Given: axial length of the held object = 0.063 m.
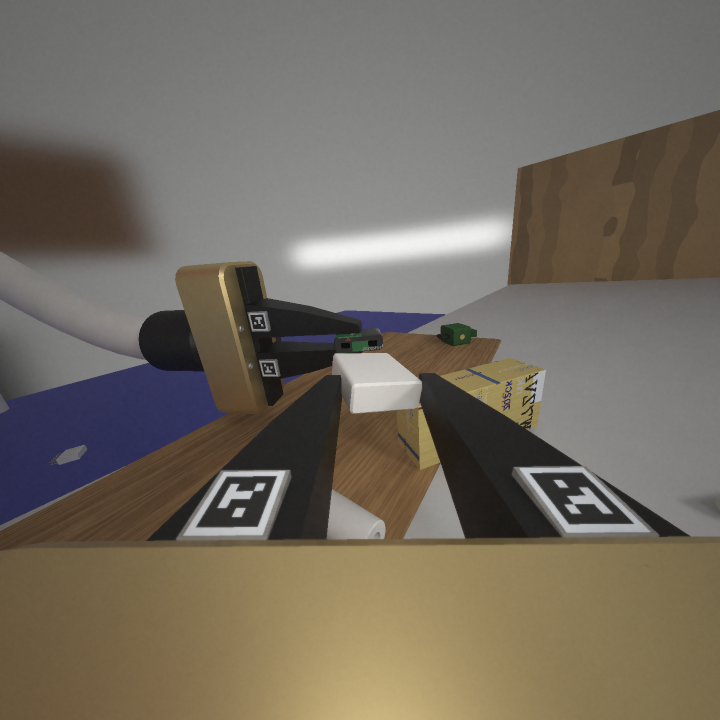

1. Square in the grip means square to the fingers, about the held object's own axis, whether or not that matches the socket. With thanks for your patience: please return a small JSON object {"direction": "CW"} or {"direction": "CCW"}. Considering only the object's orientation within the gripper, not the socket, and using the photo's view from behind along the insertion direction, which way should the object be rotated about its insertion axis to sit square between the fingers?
{"direction": "CCW"}
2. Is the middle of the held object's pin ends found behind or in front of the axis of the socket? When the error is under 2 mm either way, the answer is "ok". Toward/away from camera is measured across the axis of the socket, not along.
ok
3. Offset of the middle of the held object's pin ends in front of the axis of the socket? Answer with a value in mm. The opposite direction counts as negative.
0
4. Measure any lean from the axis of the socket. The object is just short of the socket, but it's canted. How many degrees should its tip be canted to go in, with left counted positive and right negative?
-15°
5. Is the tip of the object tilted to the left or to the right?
The tip is tilted to the left.
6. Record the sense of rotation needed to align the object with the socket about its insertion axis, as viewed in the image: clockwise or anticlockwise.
anticlockwise
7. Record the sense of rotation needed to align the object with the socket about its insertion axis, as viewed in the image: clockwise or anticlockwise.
anticlockwise
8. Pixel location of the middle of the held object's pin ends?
(353, 355)
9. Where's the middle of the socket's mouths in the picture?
(359, 344)
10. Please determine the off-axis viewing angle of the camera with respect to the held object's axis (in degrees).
26°
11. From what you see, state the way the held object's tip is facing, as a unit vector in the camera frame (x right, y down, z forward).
[-0.30, -0.33, 0.90]
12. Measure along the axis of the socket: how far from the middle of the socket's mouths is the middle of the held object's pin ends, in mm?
Can't tell exactly at this size: about 20 to 42 mm. A closer look would settle it.
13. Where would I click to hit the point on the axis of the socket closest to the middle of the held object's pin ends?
(360, 355)
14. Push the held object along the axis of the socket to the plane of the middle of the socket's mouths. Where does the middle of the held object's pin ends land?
(352, 344)
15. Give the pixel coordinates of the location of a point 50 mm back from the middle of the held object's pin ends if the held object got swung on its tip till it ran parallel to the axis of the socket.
(355, 389)
